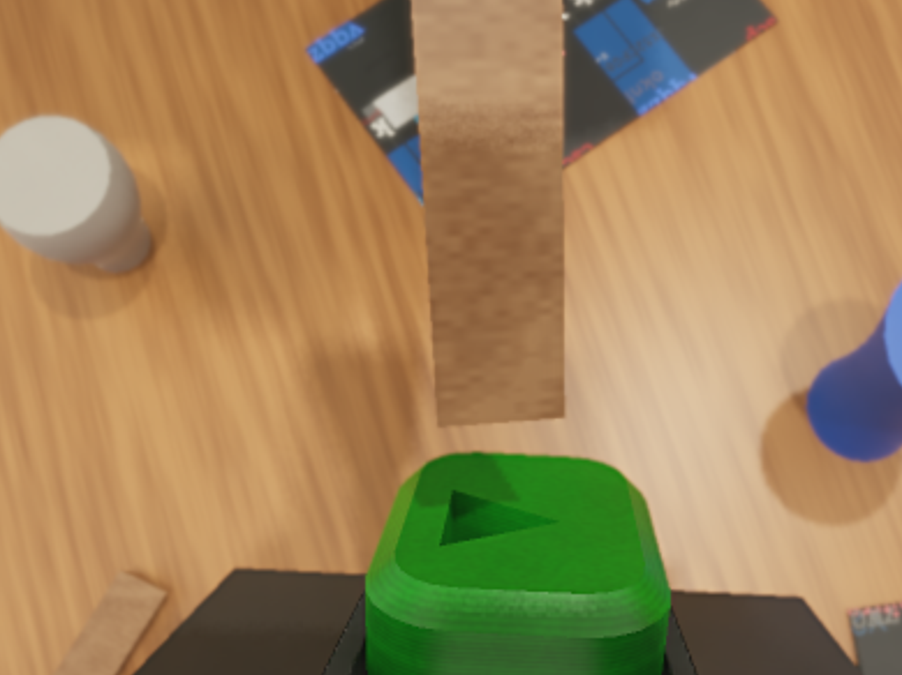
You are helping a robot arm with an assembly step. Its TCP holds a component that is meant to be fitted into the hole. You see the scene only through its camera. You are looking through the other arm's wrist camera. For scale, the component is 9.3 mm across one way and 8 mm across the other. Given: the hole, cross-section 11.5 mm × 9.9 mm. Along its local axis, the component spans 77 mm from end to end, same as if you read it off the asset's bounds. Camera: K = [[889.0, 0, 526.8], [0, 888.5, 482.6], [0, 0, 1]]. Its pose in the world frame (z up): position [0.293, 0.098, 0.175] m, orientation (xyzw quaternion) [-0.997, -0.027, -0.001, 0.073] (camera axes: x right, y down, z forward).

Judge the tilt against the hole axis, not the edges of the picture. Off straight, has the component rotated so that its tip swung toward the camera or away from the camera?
Toward the camera
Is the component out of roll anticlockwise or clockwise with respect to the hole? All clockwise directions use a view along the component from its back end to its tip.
clockwise
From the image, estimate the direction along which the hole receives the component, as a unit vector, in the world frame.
[0.00, -0.85, -0.52]
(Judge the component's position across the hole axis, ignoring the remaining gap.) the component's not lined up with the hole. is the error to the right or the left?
to the right
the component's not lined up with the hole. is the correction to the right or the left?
to the left
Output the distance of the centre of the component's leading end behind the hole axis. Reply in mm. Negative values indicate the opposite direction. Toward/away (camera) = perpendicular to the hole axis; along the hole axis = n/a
-6.5
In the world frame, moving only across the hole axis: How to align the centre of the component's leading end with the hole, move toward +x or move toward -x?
-x
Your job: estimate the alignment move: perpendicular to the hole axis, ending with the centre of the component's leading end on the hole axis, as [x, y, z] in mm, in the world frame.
[-1.0, 3.4, -5.5]
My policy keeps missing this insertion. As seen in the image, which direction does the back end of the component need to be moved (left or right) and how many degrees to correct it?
Right, 4 degrees
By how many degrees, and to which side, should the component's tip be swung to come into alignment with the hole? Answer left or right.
4 degrees, left
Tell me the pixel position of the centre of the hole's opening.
(484, 518)
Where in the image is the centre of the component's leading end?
(496, 412)
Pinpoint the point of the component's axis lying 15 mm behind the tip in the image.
(489, 202)
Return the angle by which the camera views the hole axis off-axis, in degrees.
65
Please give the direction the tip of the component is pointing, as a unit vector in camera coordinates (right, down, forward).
[0.02, 0.93, 0.37]
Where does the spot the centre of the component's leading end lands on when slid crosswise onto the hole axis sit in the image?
(489, 386)
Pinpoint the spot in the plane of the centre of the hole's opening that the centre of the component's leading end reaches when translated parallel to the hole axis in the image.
(491, 553)
